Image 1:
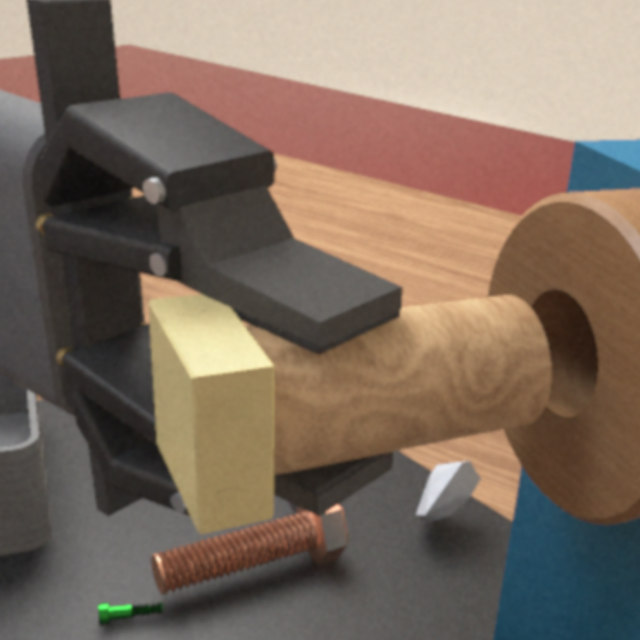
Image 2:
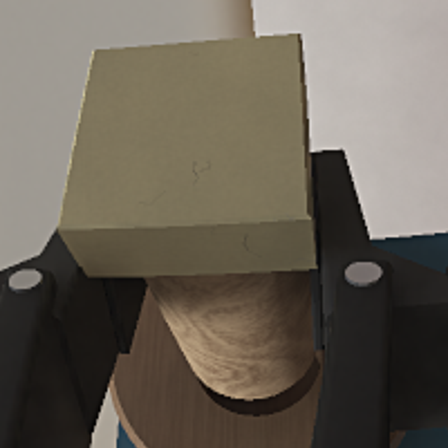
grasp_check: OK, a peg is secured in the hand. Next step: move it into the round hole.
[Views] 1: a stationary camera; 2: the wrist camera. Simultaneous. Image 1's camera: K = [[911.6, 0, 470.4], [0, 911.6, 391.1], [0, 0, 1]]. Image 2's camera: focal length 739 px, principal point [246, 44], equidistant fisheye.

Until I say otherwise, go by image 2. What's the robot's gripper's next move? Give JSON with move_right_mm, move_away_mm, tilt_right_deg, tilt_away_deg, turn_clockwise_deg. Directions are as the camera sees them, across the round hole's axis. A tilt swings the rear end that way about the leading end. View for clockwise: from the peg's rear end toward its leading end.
{"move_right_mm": 0.0, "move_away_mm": 0.0, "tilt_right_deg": 0, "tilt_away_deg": 0, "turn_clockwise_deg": 0}

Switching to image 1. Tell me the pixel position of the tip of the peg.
[513, 360]

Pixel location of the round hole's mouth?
[559, 353]

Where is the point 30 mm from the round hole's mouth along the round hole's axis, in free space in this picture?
[447, 370]

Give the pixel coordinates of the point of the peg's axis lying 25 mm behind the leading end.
[416, 375]

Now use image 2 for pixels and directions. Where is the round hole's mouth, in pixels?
[257, 356]

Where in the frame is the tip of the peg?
[251, 336]

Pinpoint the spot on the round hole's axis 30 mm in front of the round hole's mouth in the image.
[241, 304]

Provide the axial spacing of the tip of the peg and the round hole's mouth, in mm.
12.6

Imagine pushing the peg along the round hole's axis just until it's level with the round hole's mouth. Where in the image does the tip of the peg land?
[257, 356]

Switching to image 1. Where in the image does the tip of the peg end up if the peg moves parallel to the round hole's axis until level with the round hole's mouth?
[559, 353]
